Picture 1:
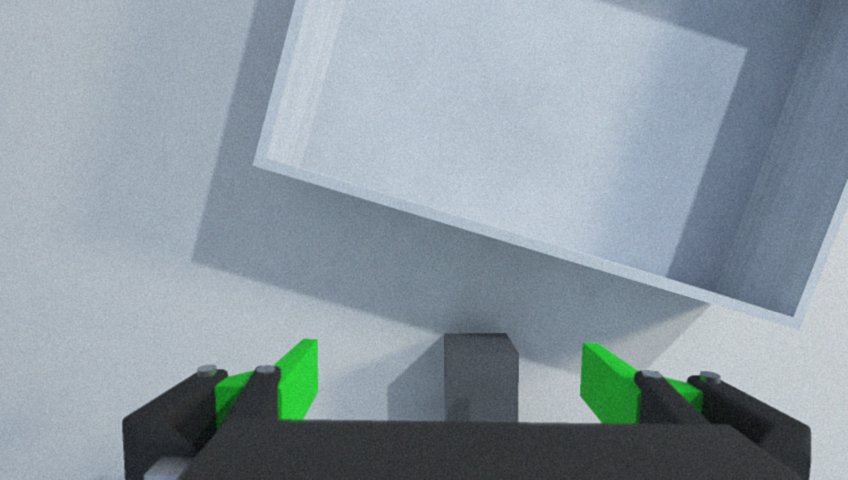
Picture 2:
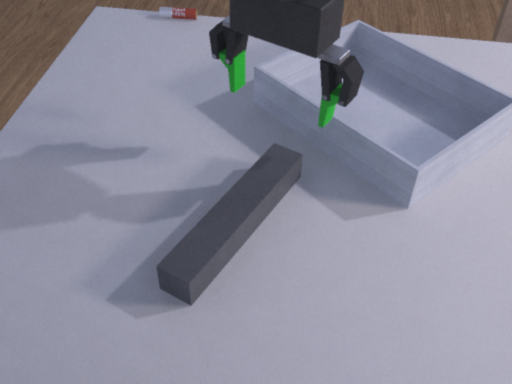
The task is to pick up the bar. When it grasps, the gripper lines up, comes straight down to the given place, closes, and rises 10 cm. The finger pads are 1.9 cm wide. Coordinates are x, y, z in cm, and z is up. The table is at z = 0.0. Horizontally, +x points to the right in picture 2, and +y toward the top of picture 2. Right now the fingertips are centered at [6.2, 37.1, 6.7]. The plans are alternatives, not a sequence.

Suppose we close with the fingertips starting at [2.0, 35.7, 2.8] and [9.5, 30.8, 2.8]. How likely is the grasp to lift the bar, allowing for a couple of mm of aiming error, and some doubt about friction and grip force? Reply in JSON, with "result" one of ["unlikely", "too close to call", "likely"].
{"result": "too close to call"}

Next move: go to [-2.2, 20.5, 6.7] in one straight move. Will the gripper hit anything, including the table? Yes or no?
No

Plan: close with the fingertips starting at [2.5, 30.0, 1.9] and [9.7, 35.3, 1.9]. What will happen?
A finger hits the bar on the way in.

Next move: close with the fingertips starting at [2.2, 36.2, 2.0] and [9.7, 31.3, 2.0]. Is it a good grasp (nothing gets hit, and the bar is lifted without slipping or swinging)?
Yes.

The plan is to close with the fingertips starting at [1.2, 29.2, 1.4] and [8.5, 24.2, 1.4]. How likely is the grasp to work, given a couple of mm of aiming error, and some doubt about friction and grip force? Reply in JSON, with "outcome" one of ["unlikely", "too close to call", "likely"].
{"outcome": "likely"}

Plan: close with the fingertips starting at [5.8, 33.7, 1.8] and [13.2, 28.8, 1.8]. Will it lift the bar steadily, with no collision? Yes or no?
No

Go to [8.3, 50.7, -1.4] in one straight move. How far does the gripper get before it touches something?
About 4.0 cm

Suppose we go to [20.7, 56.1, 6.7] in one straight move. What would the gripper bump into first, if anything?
Nothing

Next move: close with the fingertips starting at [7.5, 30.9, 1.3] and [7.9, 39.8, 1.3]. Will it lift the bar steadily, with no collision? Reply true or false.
false
